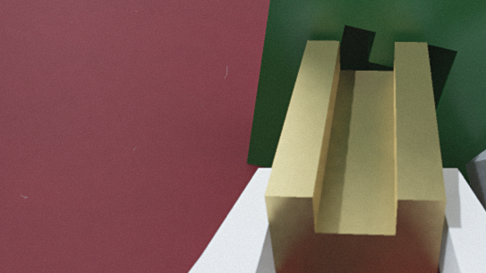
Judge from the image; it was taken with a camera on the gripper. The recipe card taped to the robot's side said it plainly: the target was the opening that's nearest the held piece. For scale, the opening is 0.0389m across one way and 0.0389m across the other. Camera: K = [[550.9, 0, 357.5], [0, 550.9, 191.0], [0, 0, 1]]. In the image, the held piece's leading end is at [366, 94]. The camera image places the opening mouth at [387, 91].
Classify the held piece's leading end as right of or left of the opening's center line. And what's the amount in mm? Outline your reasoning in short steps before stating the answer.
Tip at [366, 94], opening at [387, 91]
Gap along the axis ≈ 3.2 mm
Pushed straight in, it lands at [366, 90]
Its miss has a component of 20.4 px left
Scale that way ≈ 2.85 px/mm
Offset = 20.4 / 2.85 = 7.2 mm
Final answer: 7.2 mm left
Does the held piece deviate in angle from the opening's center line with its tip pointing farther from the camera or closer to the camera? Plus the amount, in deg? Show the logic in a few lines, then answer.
Tip at [366, 94]
50 mm back along its center line: [360, 183]
If it were straight, that would be at [369, 166]
The difference has a component of 17.3 px farther from the camera
At about 3.16 px/mm, that's 17.3 / 3.16 = 5.5 mm
Its back end leans asin(5.5 / 50) = 6° that way, so its tip points closer to the camera
Final answer: 6 deg closer
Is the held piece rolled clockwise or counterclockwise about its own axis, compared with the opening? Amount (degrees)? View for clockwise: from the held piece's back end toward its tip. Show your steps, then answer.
Across its tip, its midline runs from [310, 93] to [422, 95]
Matched to the opening, that would run from [311, 82] to [420, 106]
So it's rolled about 13° counterclockwise
Final answer: 13 deg counterclockwise
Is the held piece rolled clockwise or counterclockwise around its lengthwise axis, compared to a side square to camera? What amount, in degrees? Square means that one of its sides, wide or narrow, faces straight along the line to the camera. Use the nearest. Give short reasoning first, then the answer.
Across its tip, its midline runs from [310, 93] to [422, 95]
Square to the camera, that would run from [310, 90] to [422, 98]
So it's rolled about 3° counterclockwise
Final answer: 3 deg counterclockwise
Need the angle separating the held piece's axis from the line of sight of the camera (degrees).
29
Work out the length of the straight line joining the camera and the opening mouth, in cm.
19.7 cm
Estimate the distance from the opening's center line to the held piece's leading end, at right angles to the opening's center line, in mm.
7.2
